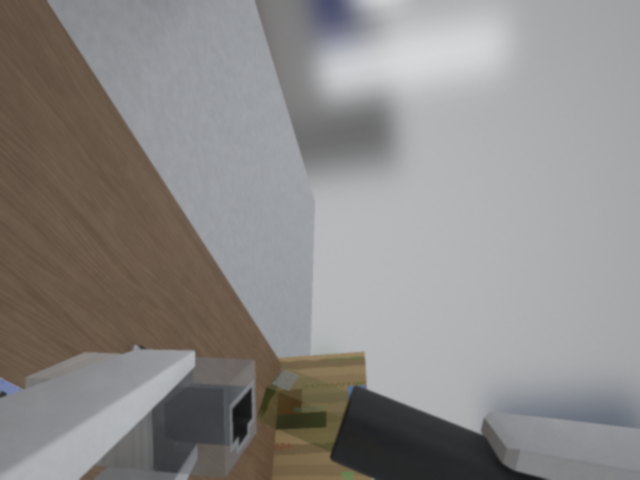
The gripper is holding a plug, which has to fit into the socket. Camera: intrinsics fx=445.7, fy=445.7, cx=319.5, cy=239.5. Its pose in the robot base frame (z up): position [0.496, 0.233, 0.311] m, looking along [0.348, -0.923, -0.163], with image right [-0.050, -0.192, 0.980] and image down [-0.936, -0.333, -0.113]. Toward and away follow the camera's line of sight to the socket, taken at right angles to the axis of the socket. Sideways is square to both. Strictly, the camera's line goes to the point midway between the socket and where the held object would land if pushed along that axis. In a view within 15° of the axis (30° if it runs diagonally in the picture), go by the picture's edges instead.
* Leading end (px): x=270, y=390
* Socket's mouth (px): x=242, y=413
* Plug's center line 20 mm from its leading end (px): x=366, y=430
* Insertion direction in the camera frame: [-0.98, 0.01, 0.18]
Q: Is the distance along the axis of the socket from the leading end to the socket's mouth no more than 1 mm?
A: No
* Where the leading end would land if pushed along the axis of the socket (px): x=229, y=388
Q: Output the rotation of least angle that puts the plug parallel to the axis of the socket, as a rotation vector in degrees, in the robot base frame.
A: [-6, 18, 0]
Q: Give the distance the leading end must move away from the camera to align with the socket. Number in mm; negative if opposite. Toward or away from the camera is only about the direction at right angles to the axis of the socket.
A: 9.7
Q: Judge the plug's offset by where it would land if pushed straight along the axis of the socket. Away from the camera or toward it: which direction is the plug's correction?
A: Away from the camera.
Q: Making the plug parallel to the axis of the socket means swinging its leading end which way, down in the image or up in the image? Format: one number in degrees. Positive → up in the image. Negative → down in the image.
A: -18
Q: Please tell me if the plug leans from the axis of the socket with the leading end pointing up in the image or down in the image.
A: Up
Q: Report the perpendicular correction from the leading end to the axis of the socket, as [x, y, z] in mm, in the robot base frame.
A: [-5.0, -9.6, -0.7]
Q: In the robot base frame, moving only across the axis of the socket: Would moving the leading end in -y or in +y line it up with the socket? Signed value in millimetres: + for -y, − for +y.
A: 9.6
